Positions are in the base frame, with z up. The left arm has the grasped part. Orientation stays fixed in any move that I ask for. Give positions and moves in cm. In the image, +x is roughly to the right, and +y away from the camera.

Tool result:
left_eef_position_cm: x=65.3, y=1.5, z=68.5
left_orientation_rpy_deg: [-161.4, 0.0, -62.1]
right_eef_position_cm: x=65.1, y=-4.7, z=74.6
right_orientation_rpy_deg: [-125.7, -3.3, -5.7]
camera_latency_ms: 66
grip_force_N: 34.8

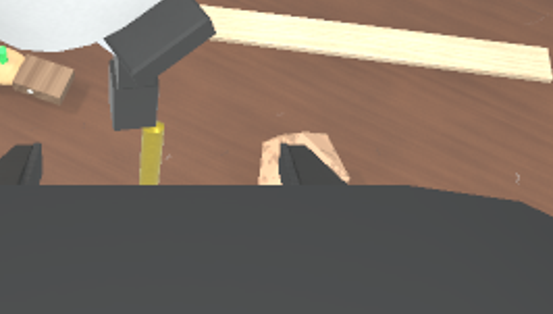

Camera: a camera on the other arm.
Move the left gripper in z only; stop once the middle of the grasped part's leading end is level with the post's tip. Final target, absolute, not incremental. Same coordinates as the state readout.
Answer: x=65.3, y=1.5, z=67.9

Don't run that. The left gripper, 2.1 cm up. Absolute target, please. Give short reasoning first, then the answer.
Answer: Now at x=65.3, y=1.5, z=68.5
Move by x=0.0, y=0.0, z=2.1
x: 65.3 + 0.0 = 65.3
y: 1.5 + 0.0 = 1.5
z: 68.5 + 2.1 = 70.6
Answer: x=65.3, y=1.5, z=70.6
